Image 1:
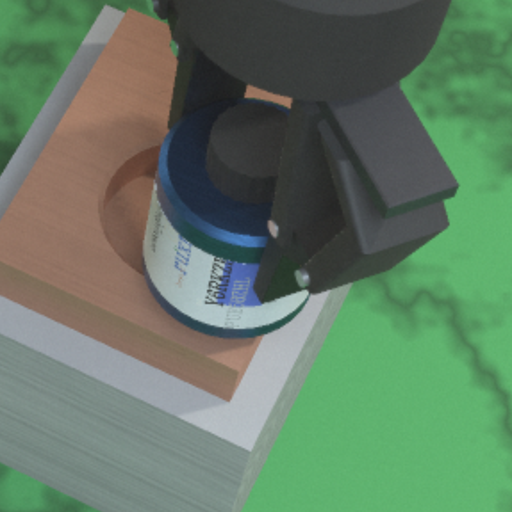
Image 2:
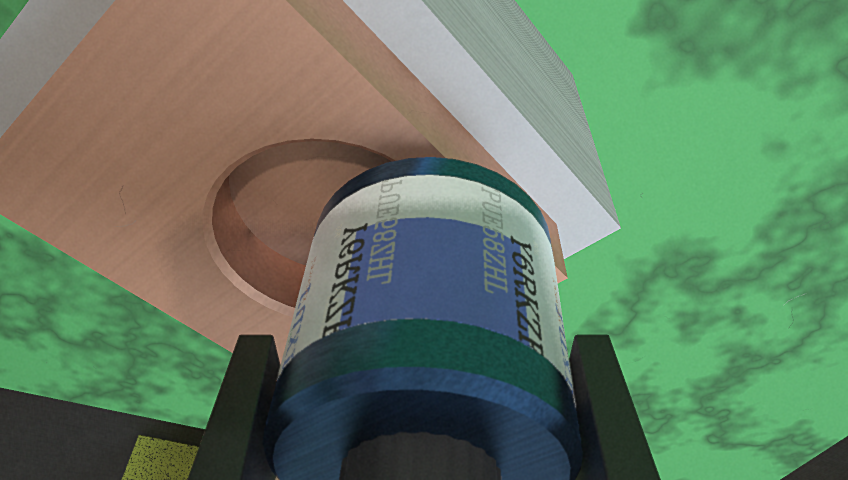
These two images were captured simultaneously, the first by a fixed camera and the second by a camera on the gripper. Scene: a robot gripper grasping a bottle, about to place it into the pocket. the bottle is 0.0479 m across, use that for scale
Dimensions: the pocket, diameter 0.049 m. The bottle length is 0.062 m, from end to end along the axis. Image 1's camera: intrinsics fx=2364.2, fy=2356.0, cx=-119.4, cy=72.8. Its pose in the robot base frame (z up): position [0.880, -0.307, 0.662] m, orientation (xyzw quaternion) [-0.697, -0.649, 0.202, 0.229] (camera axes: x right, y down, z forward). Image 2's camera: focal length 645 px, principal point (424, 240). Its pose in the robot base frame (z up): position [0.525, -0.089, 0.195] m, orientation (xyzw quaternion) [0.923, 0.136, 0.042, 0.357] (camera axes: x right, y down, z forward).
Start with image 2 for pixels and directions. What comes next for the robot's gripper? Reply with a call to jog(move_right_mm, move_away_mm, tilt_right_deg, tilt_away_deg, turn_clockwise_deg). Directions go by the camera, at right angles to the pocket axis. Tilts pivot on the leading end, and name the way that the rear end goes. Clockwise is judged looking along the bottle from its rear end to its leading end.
jog(-21.5, 3.6, 1, 0, 0)
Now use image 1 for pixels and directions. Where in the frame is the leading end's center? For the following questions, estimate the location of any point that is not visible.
(227, 268)
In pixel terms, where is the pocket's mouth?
(189, 210)
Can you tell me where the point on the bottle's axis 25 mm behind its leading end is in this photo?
(238, 218)
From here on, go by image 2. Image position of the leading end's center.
(432, 247)
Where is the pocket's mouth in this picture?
(328, 243)
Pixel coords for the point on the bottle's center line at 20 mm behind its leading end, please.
(428, 321)
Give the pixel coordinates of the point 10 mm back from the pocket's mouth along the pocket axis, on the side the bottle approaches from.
(322, 277)
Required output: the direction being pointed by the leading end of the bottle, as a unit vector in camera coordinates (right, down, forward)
[0.04, -0.67, 0.74]
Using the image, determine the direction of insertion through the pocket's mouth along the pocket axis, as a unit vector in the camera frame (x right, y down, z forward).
[0.02, -0.67, 0.74]
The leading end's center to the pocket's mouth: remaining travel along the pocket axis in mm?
1.8 mm
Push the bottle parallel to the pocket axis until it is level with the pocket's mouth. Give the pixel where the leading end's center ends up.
(432, 241)
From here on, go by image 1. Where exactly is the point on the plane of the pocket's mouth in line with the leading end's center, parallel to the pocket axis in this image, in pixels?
(226, 271)
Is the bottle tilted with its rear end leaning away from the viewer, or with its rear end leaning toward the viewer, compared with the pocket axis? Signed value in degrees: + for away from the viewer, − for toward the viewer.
1
